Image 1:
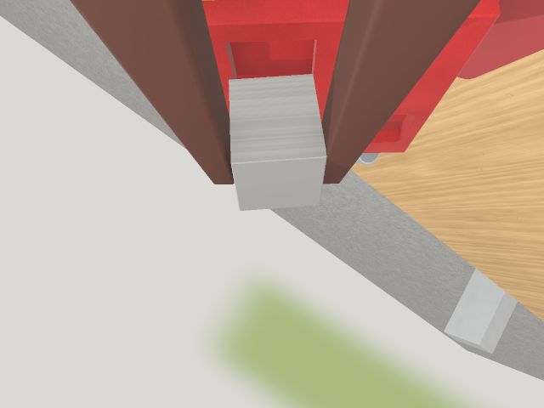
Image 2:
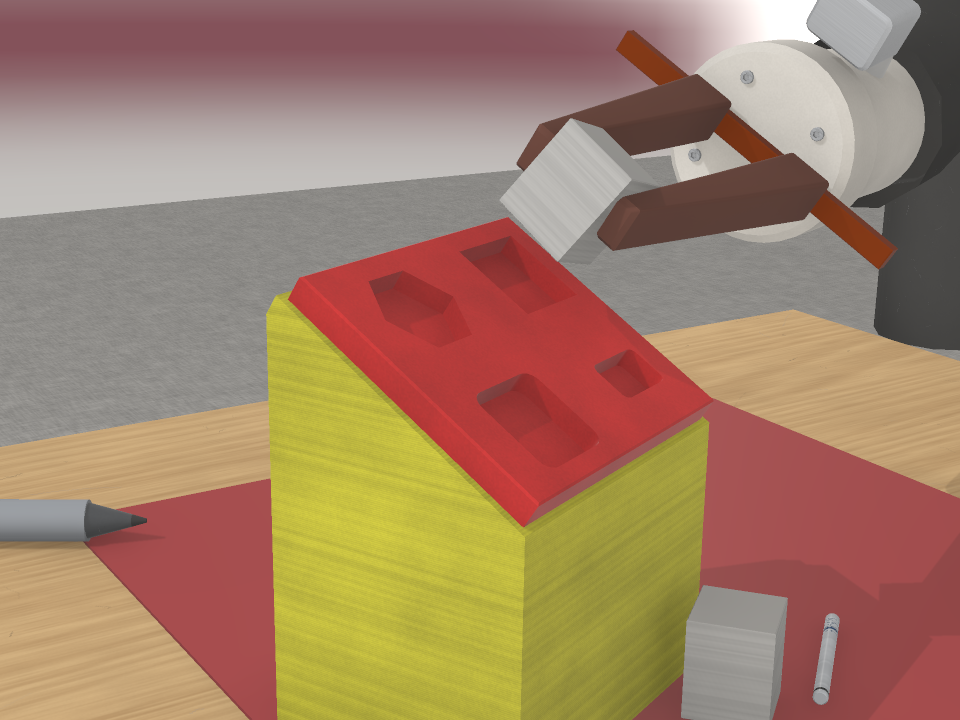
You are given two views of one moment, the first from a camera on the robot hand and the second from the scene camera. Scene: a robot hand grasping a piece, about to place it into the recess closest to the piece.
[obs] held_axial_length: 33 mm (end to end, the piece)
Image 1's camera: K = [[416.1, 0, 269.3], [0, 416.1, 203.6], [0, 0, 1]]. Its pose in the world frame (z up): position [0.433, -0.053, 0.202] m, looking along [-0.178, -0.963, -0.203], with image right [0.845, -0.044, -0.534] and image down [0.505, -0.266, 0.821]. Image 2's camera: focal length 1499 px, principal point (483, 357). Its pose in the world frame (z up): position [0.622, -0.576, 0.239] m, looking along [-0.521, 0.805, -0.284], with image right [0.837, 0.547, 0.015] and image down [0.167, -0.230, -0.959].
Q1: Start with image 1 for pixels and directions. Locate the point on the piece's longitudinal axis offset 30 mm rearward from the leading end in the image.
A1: (278, 177)
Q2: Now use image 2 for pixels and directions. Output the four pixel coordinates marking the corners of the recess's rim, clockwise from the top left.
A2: (459, 251), (510, 235), (576, 294), (527, 314)
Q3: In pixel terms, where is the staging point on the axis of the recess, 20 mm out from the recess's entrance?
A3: (549, 224)
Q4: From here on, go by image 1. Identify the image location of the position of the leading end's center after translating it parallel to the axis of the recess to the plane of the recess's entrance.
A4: (271, 65)
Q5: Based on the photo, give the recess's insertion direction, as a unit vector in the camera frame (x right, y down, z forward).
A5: [0.00, -0.96, 0.27]
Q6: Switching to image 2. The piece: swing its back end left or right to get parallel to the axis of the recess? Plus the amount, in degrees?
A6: left, 9°
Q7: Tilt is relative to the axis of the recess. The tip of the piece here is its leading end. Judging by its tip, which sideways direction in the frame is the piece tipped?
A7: Left
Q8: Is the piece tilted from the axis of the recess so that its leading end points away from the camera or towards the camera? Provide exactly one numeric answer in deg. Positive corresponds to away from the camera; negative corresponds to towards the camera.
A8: -12
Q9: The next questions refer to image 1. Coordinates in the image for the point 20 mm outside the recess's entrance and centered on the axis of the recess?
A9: (272, 118)
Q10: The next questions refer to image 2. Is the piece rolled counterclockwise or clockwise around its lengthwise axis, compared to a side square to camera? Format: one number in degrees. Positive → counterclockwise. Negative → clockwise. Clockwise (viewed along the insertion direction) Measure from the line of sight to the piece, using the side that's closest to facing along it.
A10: -19
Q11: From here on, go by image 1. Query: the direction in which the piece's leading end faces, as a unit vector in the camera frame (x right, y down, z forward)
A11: [-0.07, -0.86, 0.51]
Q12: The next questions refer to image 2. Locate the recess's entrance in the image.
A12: (518, 273)
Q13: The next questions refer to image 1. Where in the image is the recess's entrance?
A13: (272, 67)
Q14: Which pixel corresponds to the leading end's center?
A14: (271, 106)
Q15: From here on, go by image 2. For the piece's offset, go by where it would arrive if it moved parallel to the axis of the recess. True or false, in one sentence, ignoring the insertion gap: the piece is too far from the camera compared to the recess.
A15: True, it is too far from the camera.
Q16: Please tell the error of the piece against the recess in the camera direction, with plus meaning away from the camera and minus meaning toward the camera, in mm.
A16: +1.3 mm
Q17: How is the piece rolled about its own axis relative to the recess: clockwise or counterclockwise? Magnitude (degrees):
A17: clockwise, 2°
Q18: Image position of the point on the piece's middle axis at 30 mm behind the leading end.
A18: (609, 161)
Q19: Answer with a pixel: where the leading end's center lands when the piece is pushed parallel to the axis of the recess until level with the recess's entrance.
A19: (520, 272)
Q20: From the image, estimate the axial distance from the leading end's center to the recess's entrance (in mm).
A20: 16.0 mm
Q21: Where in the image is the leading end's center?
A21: (544, 233)
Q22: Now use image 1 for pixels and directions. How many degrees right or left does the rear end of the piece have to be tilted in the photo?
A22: 4° left.
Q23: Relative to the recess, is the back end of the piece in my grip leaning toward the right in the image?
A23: Yes
